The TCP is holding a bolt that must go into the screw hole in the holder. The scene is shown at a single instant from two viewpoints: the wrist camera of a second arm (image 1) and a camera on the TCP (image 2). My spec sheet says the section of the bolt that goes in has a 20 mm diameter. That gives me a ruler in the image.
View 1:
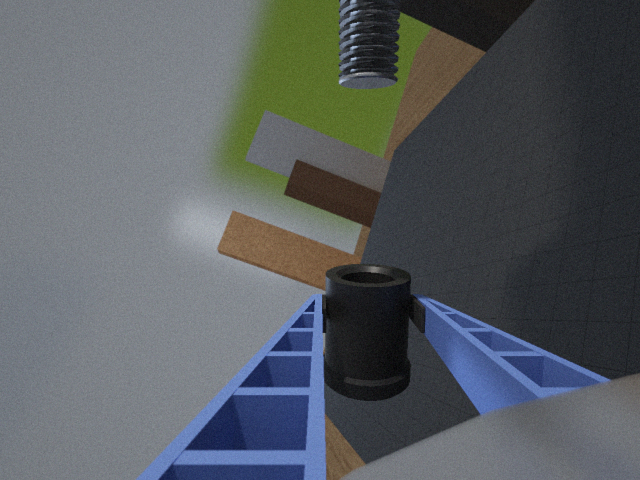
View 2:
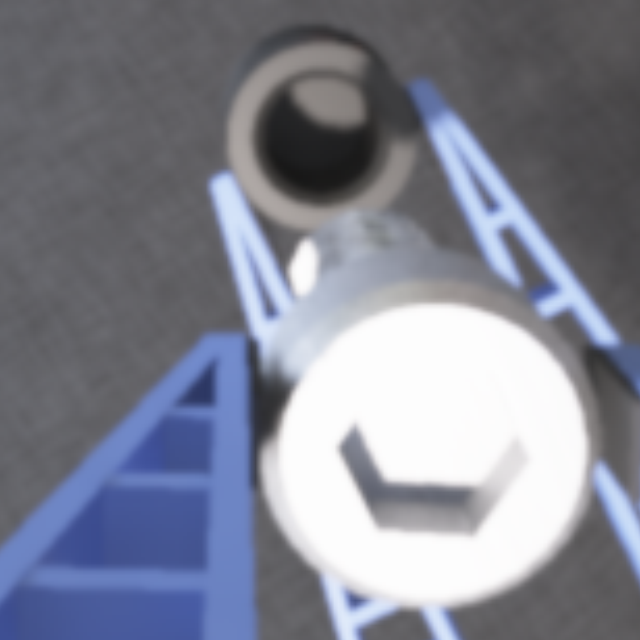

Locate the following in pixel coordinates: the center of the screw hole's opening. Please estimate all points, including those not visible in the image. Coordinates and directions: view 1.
(367, 274)

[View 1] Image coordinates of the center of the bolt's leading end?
(367, 83)

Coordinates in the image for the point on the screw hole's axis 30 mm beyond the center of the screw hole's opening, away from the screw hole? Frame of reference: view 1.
(369, 197)

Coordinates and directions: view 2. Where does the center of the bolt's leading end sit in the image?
(366, 280)

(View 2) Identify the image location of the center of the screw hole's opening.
(322, 138)

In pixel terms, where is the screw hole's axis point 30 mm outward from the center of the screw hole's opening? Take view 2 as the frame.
(332, 161)

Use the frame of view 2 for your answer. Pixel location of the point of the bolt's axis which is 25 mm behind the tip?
(386, 332)

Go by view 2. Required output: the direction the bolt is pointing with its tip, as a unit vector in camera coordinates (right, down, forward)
[-0.01, -0.14, 0.99]

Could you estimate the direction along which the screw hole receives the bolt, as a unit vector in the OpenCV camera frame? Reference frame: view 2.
[0.00, -0.11, 0.99]

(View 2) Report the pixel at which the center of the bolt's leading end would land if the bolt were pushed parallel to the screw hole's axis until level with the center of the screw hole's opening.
(333, 198)

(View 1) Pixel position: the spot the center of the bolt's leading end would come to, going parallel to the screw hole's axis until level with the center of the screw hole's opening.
(363, 282)

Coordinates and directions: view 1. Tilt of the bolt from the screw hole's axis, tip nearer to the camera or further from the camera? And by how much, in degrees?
2° further

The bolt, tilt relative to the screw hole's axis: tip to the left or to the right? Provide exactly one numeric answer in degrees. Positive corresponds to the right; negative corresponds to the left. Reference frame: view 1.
0

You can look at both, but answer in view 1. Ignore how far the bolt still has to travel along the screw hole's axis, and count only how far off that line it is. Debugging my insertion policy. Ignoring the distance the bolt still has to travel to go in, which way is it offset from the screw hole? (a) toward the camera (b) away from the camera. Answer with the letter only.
a

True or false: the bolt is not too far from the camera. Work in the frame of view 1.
True

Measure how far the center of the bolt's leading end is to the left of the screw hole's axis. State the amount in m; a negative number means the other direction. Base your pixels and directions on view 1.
+0.0014

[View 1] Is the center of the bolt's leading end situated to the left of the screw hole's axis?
Yes
